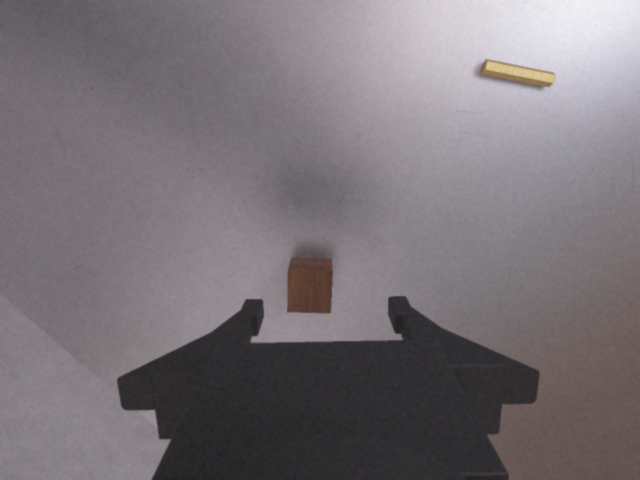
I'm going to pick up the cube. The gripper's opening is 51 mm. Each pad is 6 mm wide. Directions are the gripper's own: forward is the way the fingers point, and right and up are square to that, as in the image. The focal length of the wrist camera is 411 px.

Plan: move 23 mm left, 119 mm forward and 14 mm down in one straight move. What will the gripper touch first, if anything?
The table

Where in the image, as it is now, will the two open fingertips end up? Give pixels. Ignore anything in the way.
[256, 258] and [328, 256]

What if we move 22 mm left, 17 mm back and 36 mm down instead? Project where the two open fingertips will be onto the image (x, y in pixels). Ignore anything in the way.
[207, 411] and [336, 408]

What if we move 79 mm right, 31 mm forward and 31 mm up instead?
[439, 215] and [550, 213]

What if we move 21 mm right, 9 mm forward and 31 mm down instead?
[315, 362] and [429, 360]

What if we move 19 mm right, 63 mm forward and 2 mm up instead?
[312, 257] and [403, 255]
